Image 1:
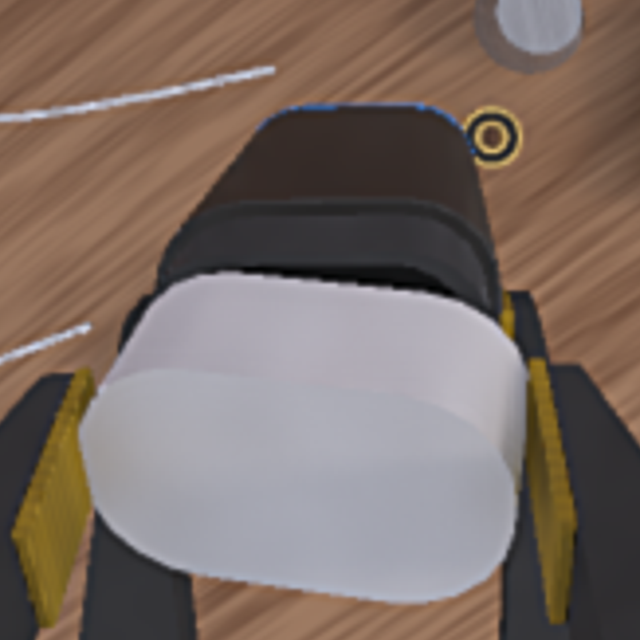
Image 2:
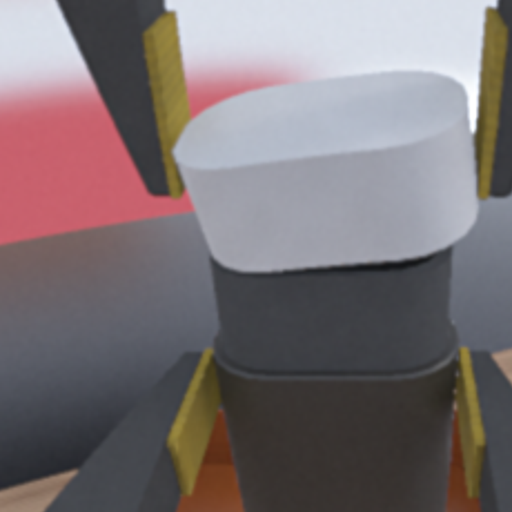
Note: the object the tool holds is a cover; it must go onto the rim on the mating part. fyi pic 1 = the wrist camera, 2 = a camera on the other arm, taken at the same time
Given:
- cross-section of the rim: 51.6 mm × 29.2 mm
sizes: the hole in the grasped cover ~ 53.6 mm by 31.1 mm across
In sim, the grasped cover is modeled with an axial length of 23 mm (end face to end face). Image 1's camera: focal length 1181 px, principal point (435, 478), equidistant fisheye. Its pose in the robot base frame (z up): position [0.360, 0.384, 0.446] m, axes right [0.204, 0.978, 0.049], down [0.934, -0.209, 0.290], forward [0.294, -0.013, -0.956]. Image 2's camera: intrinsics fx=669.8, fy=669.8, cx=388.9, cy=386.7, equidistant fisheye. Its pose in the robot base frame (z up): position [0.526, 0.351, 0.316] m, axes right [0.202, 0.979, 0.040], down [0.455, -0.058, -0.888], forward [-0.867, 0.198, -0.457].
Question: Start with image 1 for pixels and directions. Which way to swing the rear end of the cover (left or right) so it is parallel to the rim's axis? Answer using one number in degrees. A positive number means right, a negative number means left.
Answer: 5
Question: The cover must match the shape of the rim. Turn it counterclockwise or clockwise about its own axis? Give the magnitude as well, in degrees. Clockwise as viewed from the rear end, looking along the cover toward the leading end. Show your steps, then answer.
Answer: Across its leading end, its midline runs from (139, 363) to (528, 410)
Matched to the rim, that would run from (140, 375) to (529, 398)
So it's rolled about 4° clockwise
Answer: Counterclockwise, 4 deg
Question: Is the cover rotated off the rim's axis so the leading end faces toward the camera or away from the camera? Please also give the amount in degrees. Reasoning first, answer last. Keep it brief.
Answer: If it were straight, the cover would be seen about 22° from end-on
It's seen about 37° from end-on
Its rear end leans 37 - 22 = 15° away from the camera, so its leading end points toward the camera
Answer: Toward, 15 deg
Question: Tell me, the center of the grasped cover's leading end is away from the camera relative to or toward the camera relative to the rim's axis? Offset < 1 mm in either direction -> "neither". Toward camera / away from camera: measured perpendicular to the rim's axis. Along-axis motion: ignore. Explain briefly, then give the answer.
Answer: Image 1: leading end at (328, 385), rim at (314, 350)
Image 2: leading end at (340, 215), rim at (330, 244)
Let g be the gap along the axis, d the offset away from image 1's camera, and s the offset to the right in image 1
s ≈ 3.0 mm
In image 1 it looks 4.3 mm out along the axis: 0.36 g + 0.93 d - 0.02 s = 4.3
In image 2 it looks 5.9 mm out along the axis: 0.91 g - 0.39 d - 0.14 s = 5.9
Solving: g = 7.7 mm, d = 1.7 mm
Answer: Away
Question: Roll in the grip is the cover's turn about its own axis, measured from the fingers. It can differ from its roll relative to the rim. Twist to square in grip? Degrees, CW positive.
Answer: -3°
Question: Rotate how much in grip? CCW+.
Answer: +3°
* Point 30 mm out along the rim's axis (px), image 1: (293, 436)
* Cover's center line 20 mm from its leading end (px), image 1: (296, 475)
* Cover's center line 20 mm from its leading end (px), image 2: (320, 129)
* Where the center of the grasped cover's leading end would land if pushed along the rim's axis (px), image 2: (341, 249)
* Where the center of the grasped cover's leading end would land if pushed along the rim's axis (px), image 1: (332, 365)
